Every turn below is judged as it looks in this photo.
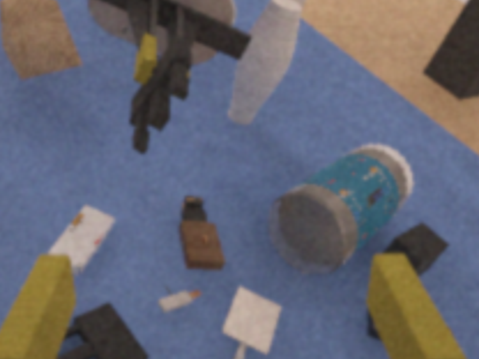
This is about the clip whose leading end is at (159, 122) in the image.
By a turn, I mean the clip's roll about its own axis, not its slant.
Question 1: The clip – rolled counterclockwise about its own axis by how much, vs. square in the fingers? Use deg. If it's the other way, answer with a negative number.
-10
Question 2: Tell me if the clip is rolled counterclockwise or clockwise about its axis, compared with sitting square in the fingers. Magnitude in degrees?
Clockwise, 10 degrees
